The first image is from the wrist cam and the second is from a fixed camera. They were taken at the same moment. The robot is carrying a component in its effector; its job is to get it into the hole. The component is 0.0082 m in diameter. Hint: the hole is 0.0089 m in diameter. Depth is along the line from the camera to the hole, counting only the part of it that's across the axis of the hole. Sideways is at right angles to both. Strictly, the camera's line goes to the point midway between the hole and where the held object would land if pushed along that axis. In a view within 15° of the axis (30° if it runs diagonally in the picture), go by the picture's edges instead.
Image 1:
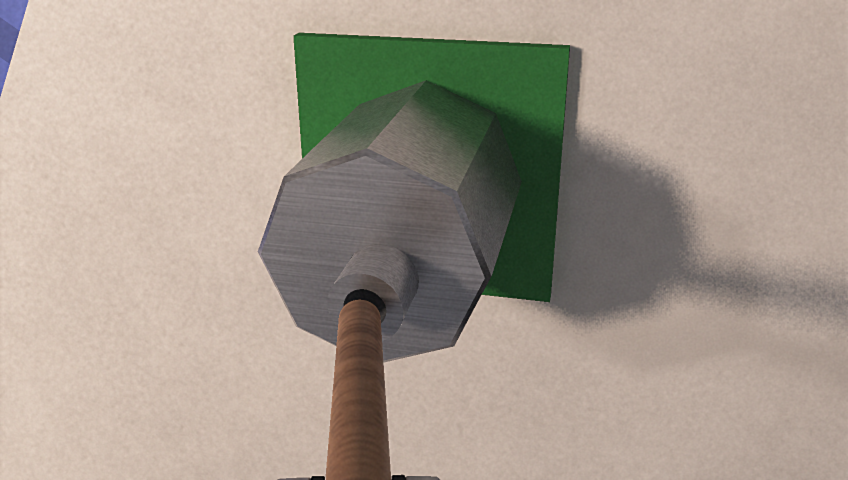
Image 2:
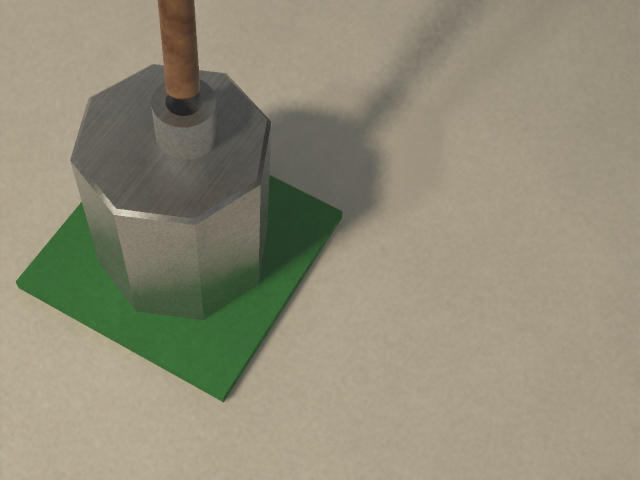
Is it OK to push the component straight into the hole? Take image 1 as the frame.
Not yet. Swing the component's rear end 9 degrees left and 19 degrees to the far side, pivoting on its tip. Then push it straight in.
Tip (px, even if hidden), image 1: (359, 318)
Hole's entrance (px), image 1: (364, 308)
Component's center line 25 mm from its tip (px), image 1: (359, 368)
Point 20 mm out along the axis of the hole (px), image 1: (332, 364)
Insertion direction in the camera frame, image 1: [0.22, -0.43, 0.88]
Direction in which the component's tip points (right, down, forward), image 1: [-0.07, -0.24, 0.97]
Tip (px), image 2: (183, 92)
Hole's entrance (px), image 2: (183, 101)
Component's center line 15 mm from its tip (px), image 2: (178, 35)
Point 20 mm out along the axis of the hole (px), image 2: (178, 46)
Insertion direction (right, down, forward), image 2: [-0.07, 0.50, 0.86]
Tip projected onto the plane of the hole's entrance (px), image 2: (184, 101)
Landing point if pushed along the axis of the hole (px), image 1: (364, 309)
